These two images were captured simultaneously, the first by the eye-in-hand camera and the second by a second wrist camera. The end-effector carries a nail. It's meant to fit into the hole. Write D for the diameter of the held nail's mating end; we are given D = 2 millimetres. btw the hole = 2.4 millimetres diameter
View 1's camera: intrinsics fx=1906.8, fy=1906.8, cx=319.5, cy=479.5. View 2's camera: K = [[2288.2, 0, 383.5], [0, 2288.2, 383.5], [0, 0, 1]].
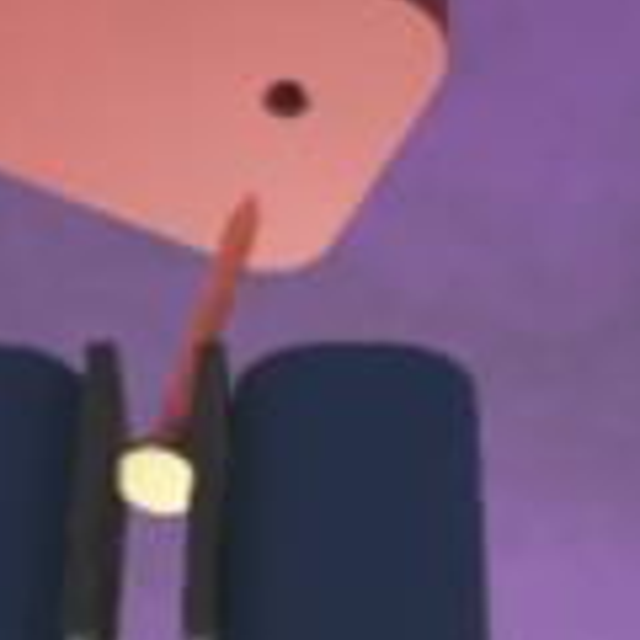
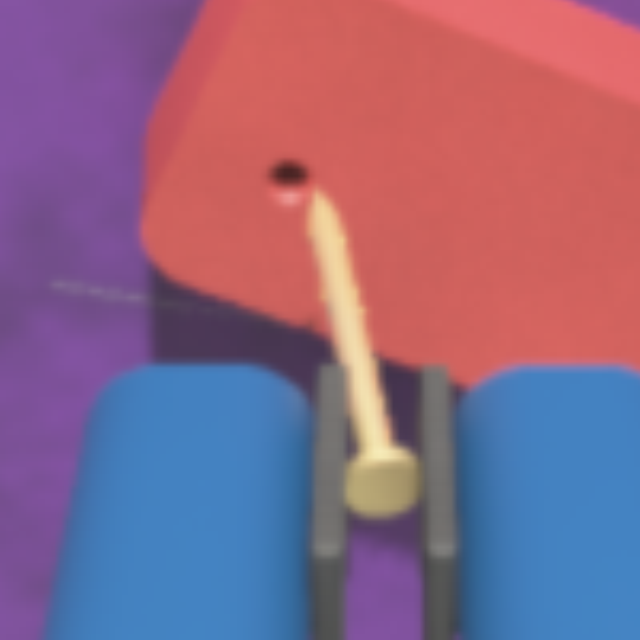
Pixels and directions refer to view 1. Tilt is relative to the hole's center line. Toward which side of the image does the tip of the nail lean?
Right
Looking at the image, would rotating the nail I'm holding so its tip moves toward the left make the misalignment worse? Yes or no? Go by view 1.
No
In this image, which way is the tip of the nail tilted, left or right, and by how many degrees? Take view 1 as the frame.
Right, 6 degrees
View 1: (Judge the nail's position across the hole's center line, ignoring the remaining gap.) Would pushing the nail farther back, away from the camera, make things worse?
Yes
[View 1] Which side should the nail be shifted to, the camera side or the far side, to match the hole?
The camera side, 3.0 mm.
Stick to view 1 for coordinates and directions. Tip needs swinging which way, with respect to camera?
Toward the camera.
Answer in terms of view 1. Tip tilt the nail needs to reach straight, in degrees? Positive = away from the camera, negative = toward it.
-6°
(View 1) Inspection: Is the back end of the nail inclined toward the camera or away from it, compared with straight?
The back end is inclined 6° toward the camera.
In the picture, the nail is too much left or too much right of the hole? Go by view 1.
Too much left
